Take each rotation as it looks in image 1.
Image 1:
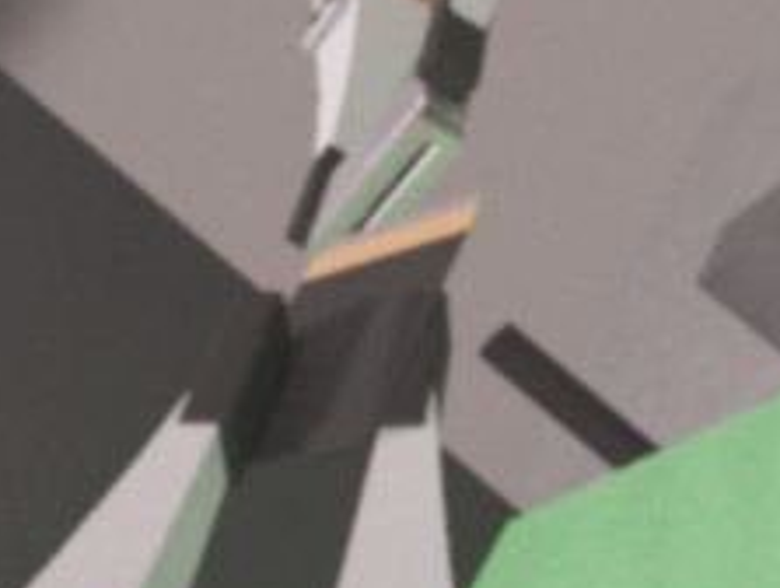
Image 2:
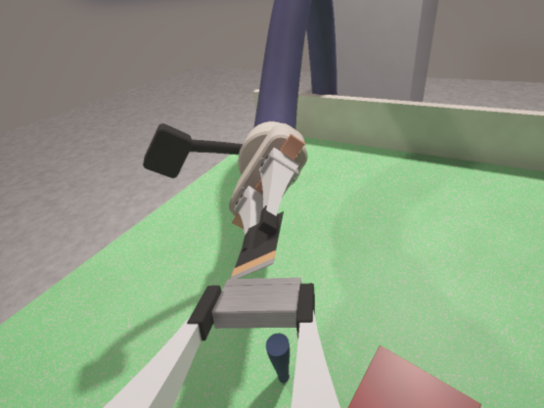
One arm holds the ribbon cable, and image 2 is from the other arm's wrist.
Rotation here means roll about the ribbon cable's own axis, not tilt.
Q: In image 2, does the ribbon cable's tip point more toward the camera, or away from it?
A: toward

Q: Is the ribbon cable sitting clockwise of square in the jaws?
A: no
